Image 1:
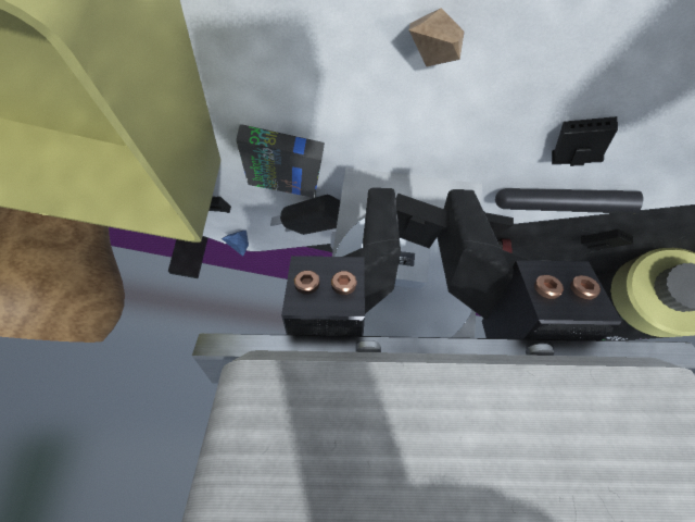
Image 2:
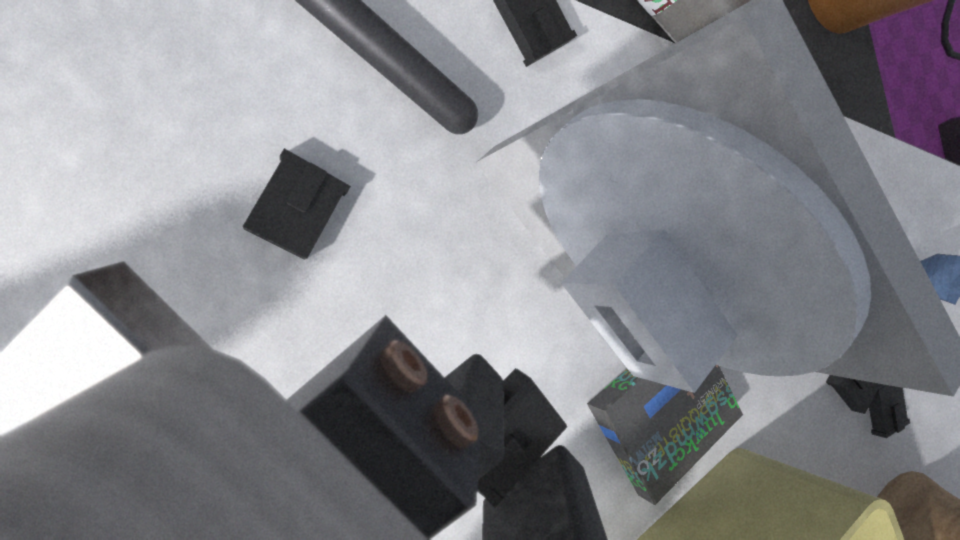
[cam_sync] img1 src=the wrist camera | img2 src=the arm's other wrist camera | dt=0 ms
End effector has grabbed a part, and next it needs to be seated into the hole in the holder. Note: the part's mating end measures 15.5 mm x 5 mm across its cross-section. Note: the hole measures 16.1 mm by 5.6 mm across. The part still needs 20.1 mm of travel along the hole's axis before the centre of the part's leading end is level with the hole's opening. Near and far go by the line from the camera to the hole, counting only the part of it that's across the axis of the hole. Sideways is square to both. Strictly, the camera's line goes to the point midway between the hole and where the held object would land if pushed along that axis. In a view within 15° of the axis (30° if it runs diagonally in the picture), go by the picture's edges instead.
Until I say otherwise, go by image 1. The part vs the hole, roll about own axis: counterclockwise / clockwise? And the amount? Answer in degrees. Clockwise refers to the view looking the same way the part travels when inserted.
14 degrees clockwise
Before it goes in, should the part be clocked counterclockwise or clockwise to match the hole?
counterclockwise
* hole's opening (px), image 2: [624, 335]
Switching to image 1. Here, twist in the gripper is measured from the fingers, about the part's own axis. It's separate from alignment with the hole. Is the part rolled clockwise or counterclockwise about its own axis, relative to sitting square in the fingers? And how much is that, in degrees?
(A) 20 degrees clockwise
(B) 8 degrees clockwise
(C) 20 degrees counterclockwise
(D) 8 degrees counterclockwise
A
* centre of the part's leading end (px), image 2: [542, 396]
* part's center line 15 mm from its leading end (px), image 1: [418, 217]
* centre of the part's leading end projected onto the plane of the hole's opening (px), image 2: [606, 323]
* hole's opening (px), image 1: [394, 257]
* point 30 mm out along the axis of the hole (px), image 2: [525, 452]
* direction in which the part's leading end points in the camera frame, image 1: [-0.01, 0.30, 0.95]
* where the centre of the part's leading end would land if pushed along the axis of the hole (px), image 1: [402, 250]
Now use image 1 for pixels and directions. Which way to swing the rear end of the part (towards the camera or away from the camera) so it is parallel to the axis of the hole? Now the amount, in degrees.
3 degrees towards
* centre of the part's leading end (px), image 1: [410, 235]
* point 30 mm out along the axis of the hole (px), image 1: [405, 234]
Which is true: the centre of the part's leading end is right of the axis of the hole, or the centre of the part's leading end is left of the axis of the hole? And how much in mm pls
1.5 mm right
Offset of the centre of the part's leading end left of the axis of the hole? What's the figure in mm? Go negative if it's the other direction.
-1.5
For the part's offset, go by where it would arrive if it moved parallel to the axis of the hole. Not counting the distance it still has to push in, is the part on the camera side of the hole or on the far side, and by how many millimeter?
On the far side, 4.1 mm.
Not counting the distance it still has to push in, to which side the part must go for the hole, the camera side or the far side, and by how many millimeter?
To the camera side, 4.1 mm.
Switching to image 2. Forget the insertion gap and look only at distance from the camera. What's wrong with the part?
Too far from the camera.
